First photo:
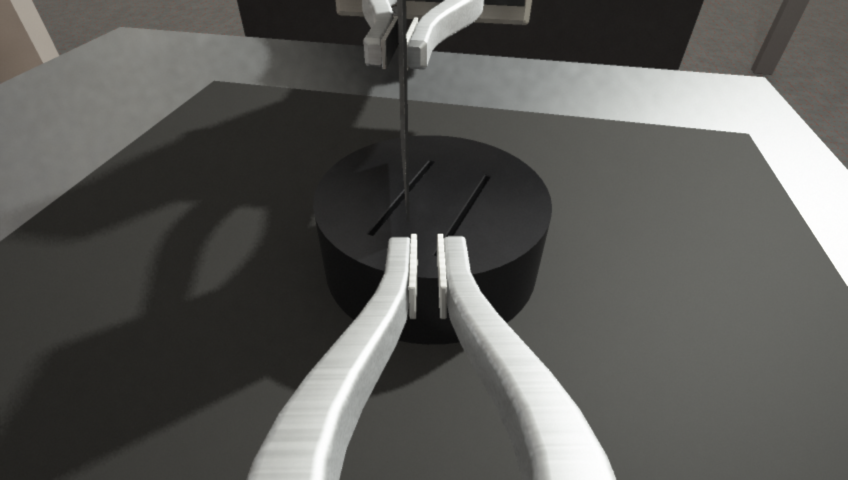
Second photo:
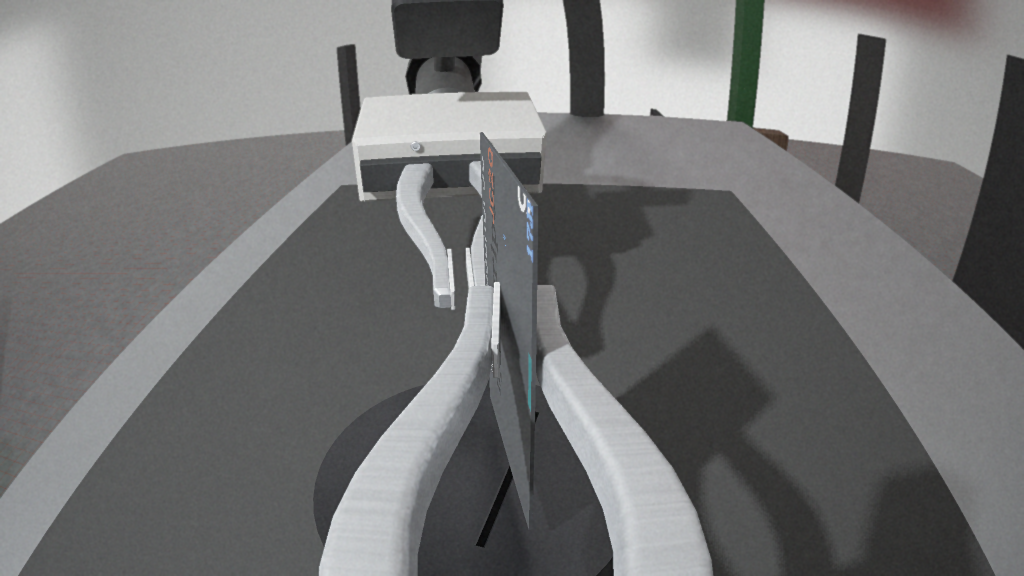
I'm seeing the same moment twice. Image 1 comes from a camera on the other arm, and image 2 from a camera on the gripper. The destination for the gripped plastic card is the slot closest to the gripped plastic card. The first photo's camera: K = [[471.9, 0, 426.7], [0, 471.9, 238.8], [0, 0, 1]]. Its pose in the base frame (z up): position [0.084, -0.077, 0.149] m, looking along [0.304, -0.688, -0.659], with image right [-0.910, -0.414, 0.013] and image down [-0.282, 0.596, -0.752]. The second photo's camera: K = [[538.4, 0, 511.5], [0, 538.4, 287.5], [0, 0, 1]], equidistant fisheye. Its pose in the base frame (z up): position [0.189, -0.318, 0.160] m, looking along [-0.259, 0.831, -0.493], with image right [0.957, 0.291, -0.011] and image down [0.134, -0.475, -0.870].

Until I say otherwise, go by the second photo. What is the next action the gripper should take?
Roll the gripped plastic card 29.1° clockwise, as seen from its back end. Then guide it straight in.

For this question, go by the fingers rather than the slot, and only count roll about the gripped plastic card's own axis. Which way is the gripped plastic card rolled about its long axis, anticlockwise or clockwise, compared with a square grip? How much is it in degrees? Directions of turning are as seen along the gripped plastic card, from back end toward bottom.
anticlockwise, 11.8°

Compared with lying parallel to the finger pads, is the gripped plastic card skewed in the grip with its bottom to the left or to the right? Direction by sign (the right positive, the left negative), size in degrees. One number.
0.0
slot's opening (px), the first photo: (404, 194)
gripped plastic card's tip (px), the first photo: (404, 179)
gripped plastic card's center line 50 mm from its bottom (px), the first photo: (401, 51)
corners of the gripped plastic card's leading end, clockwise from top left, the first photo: (401, 146), (403, 146), (409, 220), (406, 220)
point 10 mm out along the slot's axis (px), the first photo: (403, 173)
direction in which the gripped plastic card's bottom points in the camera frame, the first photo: [-0.01, 0.75, 0.66]
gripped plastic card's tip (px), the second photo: (508, 456)
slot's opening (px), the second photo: (510, 472)
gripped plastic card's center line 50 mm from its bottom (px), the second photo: (505, 309)
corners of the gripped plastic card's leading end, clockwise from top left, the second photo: (490, 400), (493, 399), (531, 525), (527, 526)
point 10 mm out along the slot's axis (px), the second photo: (510, 449)
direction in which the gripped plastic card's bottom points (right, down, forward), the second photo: [0.01, 0.87, 0.49]
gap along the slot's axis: 7 mm
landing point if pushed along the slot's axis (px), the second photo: (508, 471)
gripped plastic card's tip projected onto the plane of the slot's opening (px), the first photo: (405, 194)
